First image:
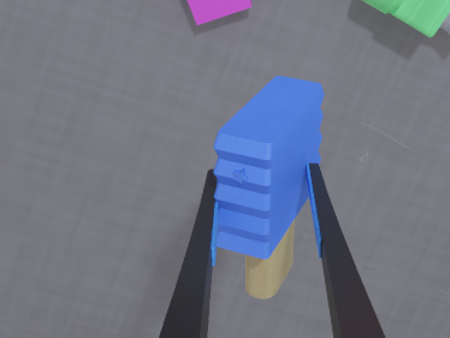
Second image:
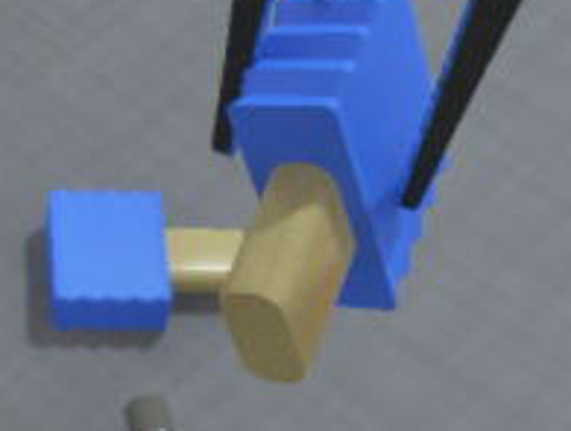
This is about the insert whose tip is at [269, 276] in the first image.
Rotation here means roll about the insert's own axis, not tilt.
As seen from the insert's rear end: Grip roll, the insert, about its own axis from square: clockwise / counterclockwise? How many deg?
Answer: 24.9 degrees clockwise
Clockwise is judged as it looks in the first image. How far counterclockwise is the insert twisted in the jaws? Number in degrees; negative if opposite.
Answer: -24.9
